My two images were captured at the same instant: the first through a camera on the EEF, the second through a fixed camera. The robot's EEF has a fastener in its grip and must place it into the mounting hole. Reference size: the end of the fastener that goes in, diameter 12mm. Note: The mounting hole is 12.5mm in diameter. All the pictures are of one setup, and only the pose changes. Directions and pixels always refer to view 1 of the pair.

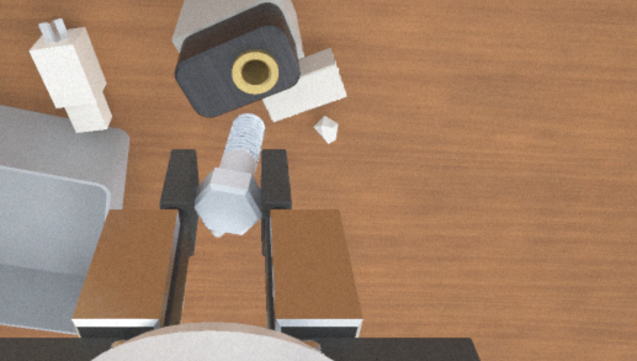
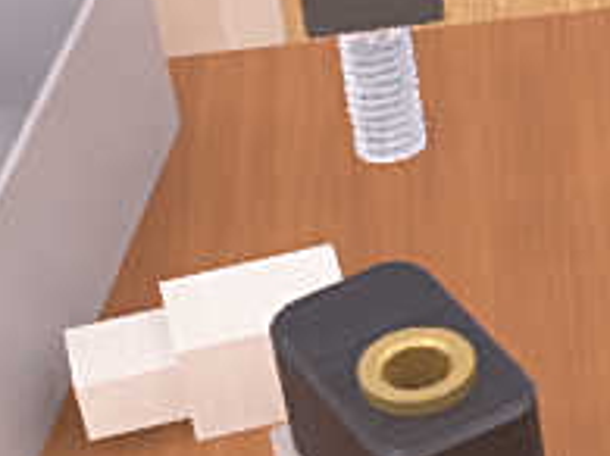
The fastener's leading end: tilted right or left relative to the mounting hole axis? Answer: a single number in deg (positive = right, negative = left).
8.3
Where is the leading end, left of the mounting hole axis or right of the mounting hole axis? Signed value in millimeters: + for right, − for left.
-2.5
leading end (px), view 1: (249, 126)
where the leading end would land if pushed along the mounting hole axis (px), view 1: (249, 70)
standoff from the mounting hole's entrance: 43.3 mm

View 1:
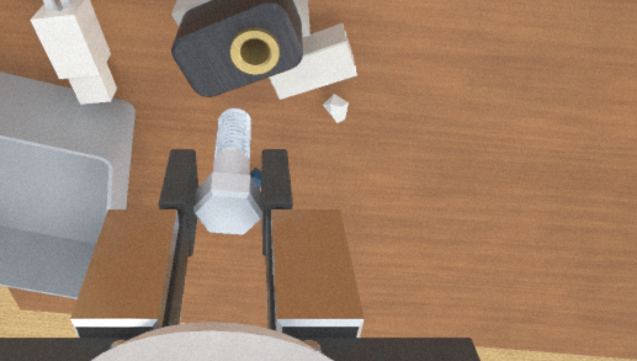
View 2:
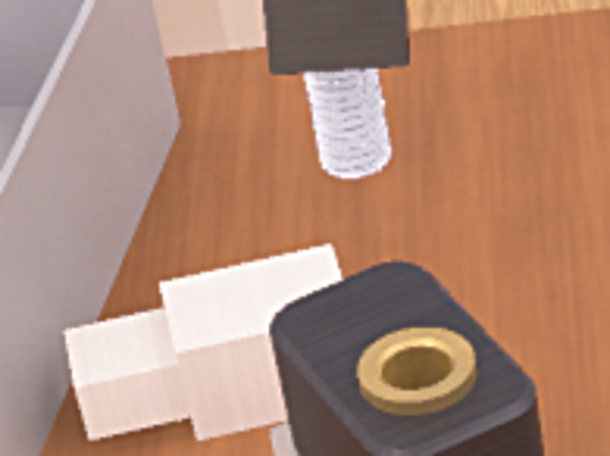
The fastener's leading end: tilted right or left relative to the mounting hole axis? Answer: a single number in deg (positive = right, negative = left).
-2.1
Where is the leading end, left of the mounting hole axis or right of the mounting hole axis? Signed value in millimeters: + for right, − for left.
-4.6
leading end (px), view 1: (234, 120)
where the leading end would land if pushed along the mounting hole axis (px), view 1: (242, 62)
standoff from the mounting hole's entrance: 40.5 mm

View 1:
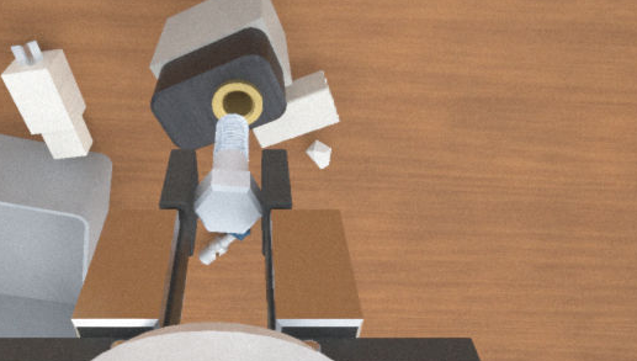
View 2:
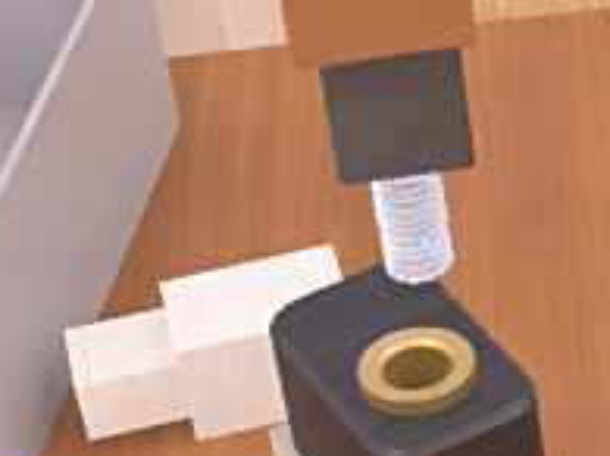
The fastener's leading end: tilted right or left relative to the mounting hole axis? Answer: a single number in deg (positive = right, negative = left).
0.0
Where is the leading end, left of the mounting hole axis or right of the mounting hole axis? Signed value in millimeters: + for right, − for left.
-1.5
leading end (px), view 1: (232, 126)
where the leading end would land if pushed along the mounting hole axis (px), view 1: (234, 98)
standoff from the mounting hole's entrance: 20.4 mm

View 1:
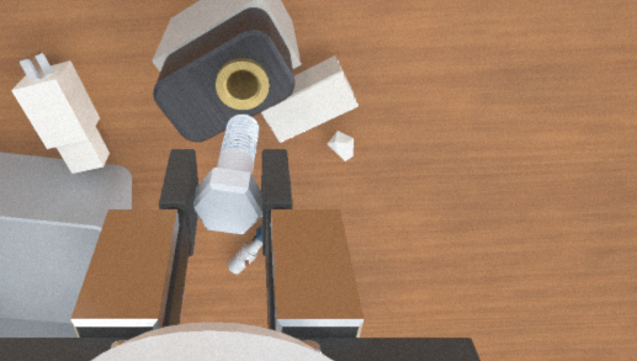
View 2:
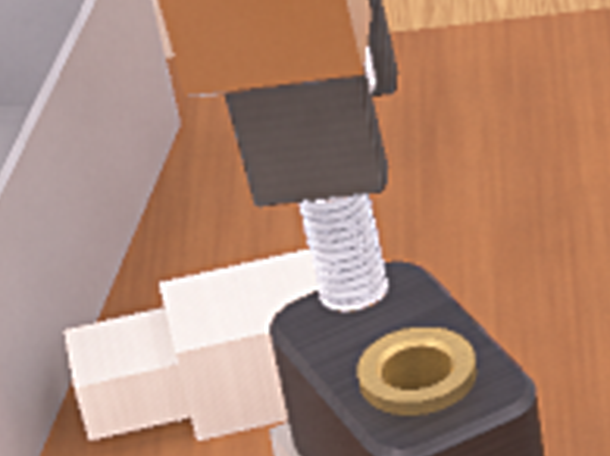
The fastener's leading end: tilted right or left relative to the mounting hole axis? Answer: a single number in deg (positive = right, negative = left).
5.1
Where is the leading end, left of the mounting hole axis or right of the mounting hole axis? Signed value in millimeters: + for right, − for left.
0.9
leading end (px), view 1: (243, 127)
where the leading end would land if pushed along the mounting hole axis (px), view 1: (243, 105)
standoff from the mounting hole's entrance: 16.6 mm

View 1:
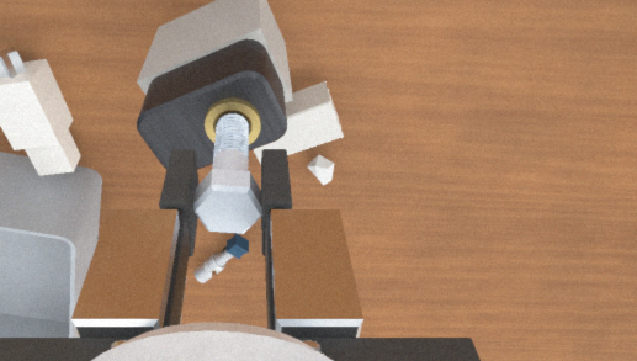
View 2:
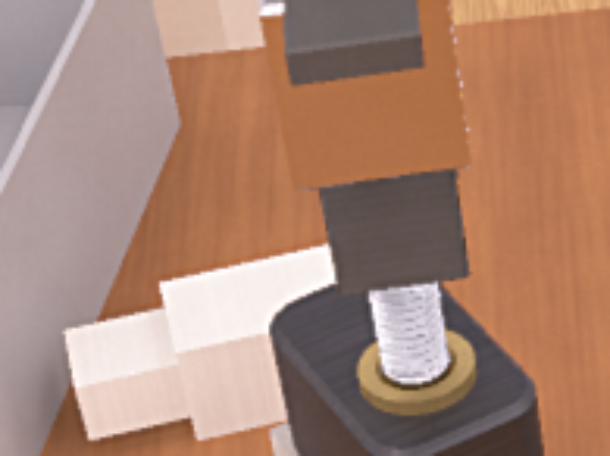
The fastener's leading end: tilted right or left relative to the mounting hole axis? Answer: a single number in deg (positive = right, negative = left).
0.0
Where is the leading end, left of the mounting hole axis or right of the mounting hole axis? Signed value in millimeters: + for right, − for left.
0.0
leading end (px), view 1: (232, 126)
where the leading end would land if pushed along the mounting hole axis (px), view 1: (232, 126)
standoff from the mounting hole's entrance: 0.1 mm
